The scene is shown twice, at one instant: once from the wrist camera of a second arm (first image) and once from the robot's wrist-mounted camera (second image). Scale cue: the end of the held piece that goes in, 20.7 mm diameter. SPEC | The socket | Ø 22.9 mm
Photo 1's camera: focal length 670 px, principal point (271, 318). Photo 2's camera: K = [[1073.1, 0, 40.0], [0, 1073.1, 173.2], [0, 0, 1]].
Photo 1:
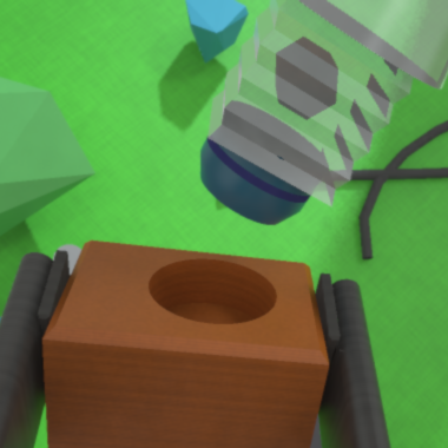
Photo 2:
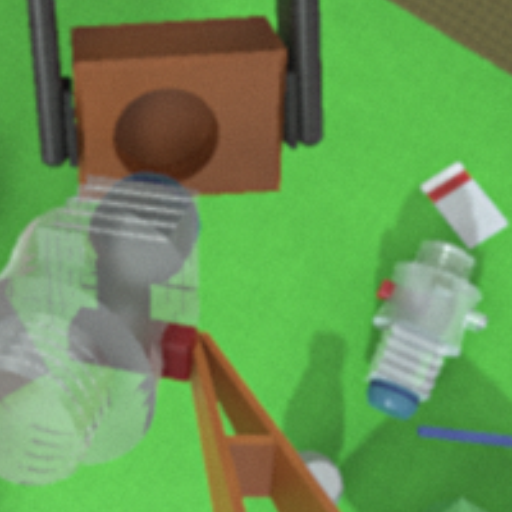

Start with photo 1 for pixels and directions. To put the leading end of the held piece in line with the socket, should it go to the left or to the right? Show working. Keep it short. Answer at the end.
Tip at (241, 196), socket at (213, 289)
Gap along the axis ≈ 14.0 mm
Pushed straight in, it lands at (232, 265)
Its miss has a component of 16.3 px to the right
Scale that way ≈ 5.43 px/mm
Offset = 16.3 / 5.43 = 3.0 mm
Answer: left
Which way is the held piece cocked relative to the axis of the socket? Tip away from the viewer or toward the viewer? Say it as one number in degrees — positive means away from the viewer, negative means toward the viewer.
0
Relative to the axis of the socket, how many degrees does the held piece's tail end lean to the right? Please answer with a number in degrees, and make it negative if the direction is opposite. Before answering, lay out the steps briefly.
Tip at (241, 196)
30 mm back along its center line: (333, 44)
If it were straight, that would be at (263, 17)
The difference has a component of 73.0 px to the right
At about 6.3 px/mm, that's 73.0 / 6.3 = 11.6 mm
Its tail end leans asin(11.6 / 30) = 23° that way, so its tip points to the left
Answer: 23
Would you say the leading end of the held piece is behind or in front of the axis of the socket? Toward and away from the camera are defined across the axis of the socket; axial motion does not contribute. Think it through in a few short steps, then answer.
Photo 1: tip at (241, 196), socket at (213, 289)
Photo 2: tip at (157, 209), socket at (166, 137)
Let g be the gap along the axis, d the offset away from photo 1's camera, and s the offset to the right in photo 1
s ≈ 3.0 mm
In photo 1 it looks 17.1 mm out along the axis: 0.87 g + 0.5 d - 0.01 s = 17.1
In photo 2 it looks 14.2 mm out along the axis: 0.43 g + 0.87 d - 0.22 s = 14.2
Solving: g = 13.8 mm, d = 10.3 mm
Answer: behind
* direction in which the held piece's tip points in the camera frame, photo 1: [-0.51, 0.73, 0.45]
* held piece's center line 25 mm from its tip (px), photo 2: (118, 269)
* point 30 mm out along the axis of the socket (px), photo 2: (182, 203)
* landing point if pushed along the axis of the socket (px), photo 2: (151, 179)
